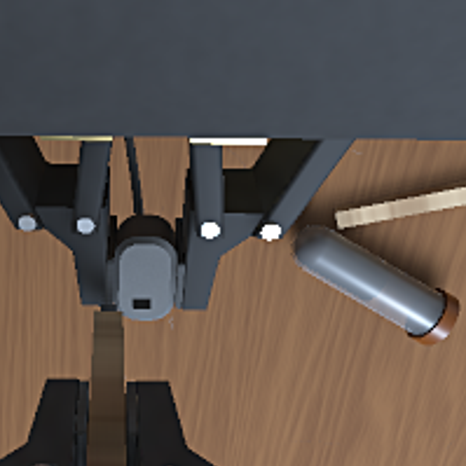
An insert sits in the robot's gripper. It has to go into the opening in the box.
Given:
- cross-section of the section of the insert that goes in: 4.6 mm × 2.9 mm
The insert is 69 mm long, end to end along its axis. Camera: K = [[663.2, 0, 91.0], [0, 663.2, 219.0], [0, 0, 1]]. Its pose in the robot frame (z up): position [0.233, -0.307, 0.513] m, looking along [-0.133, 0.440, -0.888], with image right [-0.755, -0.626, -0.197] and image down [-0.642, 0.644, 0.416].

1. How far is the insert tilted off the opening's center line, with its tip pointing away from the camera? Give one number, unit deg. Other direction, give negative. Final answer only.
0
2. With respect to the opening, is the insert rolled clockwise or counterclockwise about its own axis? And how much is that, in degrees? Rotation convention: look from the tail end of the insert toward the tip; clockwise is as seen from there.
Can't tell exactly from this view: probably between 18 degrees clockwise and 21 degrees counterclockwise. A closer look or another angle would help.
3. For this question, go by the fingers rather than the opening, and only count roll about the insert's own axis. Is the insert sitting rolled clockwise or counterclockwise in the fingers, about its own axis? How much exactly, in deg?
Hard to tell from this view: somewhere between 21 degrees clockwise and 18 degrees counterclockwise. A closer look or another angle would help.
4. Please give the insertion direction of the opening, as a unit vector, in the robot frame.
[0.09, 0.09, -0.99]
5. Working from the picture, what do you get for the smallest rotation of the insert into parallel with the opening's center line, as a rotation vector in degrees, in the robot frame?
[-1, 2, 0]
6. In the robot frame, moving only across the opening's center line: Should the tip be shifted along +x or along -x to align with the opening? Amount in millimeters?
-x, 6.5 mm
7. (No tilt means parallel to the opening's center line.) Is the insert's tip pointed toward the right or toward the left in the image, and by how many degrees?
Toward the left, 2°
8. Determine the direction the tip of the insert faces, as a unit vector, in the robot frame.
[0.13, 0.11, -0.99]
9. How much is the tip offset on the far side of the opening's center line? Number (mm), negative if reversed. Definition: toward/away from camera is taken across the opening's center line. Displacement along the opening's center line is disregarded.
1.0
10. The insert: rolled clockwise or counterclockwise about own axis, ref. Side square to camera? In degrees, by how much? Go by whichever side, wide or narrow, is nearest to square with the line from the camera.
Hard to tell from this view: somewhere between 28 degrees clockwise and 11 degrees counterclockwise. I'd look again from closer, or from another side.
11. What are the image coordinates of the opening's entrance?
(141, 303)
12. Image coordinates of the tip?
(108, 308)
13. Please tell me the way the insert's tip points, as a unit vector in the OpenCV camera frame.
[0.03, -0.42, 0.91]
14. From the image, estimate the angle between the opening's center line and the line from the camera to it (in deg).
32 degrees
